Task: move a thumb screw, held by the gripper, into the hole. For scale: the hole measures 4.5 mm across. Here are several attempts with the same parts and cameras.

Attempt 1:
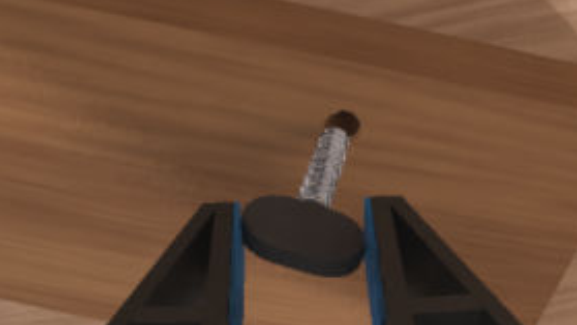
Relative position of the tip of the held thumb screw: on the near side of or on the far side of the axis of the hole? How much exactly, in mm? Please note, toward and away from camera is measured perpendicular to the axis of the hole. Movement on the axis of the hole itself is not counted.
far side, 0.2 mm

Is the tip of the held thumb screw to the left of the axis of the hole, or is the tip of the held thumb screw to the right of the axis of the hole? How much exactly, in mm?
left, 1.1 mm

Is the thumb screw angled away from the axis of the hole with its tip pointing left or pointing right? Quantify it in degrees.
right, 9 degrees

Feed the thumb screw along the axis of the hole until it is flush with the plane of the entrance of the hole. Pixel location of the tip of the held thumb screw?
(334, 128)

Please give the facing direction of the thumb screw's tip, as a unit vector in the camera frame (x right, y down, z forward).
[0.16, -0.41, 0.90]

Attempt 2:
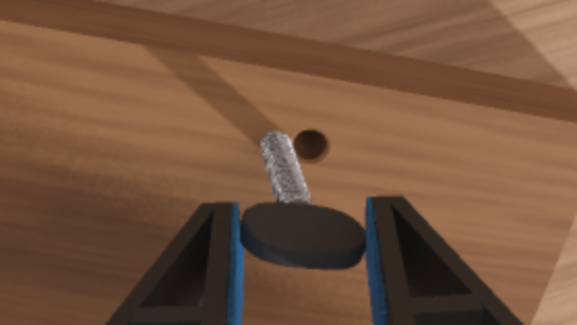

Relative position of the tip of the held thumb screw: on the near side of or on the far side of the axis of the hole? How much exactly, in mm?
near side, 0.9 mm

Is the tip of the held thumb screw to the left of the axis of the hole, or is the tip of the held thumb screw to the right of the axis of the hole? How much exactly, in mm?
left, 4.5 mm

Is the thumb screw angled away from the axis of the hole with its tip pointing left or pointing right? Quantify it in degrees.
left, 7 degrees

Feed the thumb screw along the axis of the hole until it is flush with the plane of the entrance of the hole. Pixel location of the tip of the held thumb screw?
(275, 142)

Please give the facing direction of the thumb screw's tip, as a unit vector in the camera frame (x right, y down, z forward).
[-0.20, -0.39, 0.90]

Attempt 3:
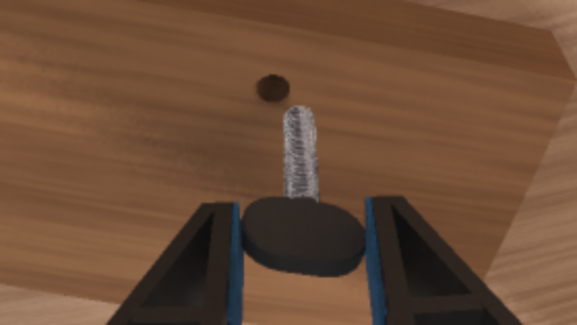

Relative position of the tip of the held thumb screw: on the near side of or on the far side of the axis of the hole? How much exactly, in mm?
far side, 1.2 mm

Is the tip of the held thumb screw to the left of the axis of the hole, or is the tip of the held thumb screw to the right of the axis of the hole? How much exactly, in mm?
right, 3.3 mm

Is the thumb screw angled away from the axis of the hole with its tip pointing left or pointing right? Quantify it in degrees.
0 degrees

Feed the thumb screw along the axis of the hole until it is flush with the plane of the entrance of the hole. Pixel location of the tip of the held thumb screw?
(298, 97)

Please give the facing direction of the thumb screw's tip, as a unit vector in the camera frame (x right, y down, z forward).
[-0.05, -0.55, 0.83]
